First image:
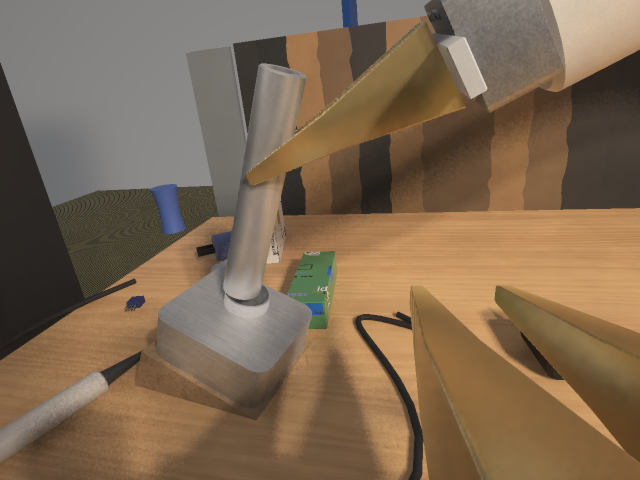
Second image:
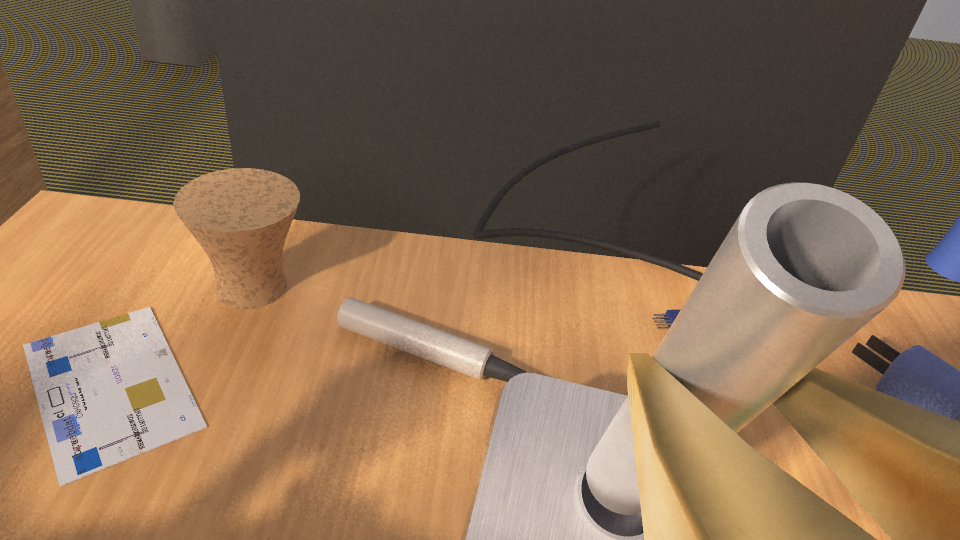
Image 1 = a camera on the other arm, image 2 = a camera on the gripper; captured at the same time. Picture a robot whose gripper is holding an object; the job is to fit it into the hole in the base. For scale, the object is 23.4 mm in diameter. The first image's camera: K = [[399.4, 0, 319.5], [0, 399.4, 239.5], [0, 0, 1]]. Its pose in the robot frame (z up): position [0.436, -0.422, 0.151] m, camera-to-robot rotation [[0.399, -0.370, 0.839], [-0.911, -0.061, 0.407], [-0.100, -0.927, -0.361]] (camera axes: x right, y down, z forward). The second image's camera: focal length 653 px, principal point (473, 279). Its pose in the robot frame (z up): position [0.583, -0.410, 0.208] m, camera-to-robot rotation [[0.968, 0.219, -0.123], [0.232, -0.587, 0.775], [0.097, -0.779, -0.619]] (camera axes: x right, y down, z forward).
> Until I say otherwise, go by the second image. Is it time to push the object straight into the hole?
No. Move the object 4.7 mm down in the image. Then slide it straight in.
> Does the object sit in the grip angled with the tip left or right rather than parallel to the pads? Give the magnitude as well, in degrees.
Left, 1°
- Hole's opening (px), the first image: (248, 292)
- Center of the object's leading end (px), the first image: (242, 287)
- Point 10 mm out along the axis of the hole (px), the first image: (250, 279)
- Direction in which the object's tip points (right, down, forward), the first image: [-0.24, 0.85, 0.47]
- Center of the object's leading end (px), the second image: (623, 476)
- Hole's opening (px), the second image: (622, 492)
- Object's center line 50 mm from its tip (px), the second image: (666, 425)
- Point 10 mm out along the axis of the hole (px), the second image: (629, 484)
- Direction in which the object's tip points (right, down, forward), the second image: [-0.02, 0.51, 0.86]
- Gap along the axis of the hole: 1.7 mm
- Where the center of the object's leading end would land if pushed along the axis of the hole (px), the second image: (622, 477)
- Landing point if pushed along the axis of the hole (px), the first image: (241, 289)
